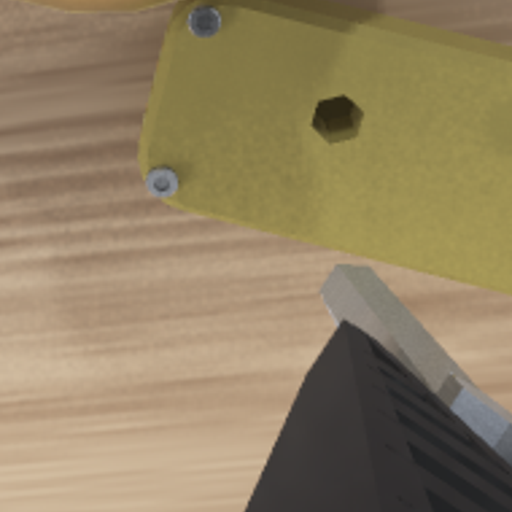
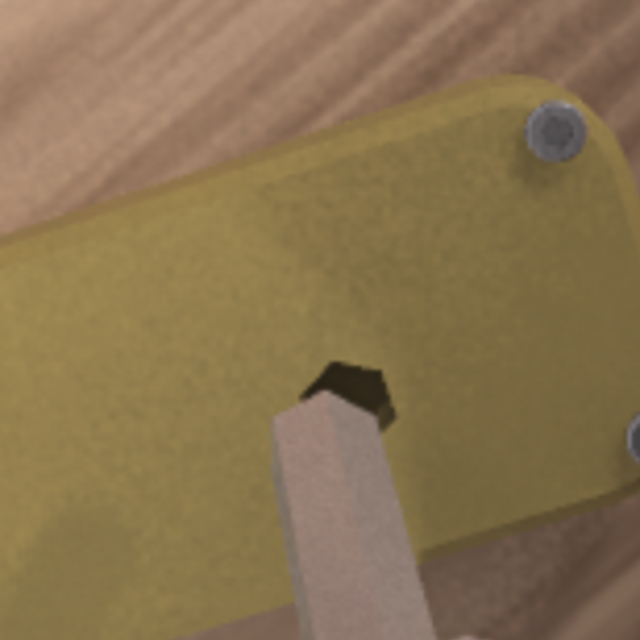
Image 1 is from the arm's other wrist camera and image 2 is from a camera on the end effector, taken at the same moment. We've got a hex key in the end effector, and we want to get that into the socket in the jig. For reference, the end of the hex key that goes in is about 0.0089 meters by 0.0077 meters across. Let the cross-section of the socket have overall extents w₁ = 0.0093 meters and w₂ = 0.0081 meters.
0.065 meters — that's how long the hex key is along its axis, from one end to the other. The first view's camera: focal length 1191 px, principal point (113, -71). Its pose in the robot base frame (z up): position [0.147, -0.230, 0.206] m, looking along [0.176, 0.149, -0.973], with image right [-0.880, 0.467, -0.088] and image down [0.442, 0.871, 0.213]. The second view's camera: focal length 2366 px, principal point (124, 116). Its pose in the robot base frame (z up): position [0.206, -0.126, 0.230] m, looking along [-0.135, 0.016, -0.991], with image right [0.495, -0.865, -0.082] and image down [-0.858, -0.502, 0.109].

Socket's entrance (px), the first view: (337, 119)
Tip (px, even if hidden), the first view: (350, 292)
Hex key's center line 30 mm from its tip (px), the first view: (394, 352)
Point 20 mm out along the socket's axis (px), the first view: (349, 167)
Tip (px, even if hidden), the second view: (322, 439)
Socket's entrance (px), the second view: (348, 407)
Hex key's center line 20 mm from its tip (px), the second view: (356, 589)
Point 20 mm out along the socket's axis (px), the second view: (350, 461)
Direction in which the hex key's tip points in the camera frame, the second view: [-0.04, -0.38, 0.93]
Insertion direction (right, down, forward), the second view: [0.08, -0.11, 0.99]
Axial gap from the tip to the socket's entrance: 43.8 mm
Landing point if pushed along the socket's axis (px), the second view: (321, 324)
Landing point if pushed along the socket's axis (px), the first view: (323, 162)
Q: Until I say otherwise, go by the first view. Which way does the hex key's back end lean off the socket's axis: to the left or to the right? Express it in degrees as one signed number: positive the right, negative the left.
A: 7
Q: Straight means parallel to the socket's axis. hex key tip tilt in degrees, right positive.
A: -7
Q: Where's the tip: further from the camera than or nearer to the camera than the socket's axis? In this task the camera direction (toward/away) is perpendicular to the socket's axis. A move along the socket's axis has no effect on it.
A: Further
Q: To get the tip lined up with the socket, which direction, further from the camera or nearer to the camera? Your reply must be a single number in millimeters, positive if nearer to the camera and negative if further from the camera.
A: 7.2
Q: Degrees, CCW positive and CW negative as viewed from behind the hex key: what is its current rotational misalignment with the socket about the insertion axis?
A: -20°
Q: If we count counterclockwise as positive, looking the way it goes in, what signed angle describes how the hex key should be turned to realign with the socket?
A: 20°
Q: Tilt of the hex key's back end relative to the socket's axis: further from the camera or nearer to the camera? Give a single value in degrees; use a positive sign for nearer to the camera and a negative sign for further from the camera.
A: 16
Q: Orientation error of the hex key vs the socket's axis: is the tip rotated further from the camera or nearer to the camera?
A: Further
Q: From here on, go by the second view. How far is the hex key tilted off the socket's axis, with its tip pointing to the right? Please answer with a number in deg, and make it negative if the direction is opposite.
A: -7
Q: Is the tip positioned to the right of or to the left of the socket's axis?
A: Left
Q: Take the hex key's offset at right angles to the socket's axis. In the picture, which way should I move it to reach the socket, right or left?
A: right
